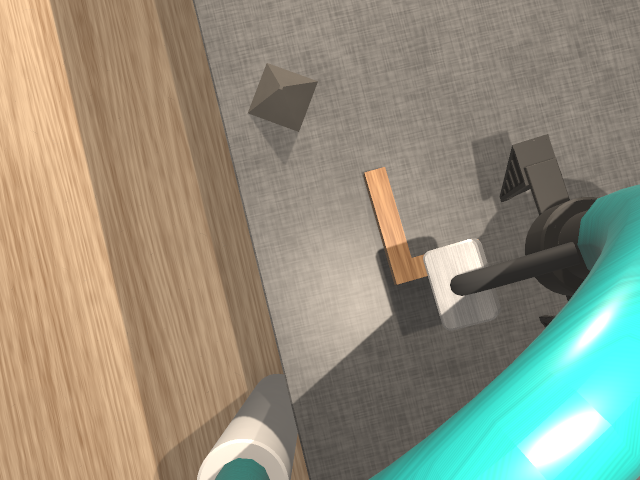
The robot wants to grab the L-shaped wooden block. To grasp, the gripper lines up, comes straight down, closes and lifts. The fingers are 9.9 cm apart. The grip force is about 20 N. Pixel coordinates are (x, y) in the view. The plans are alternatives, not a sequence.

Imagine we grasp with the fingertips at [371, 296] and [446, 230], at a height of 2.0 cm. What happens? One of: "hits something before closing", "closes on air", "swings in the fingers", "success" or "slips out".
success

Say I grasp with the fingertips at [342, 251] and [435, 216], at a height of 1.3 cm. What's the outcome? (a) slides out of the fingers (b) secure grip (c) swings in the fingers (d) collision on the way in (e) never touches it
b

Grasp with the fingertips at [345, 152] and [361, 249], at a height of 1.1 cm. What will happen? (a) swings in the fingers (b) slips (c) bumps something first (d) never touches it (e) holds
d
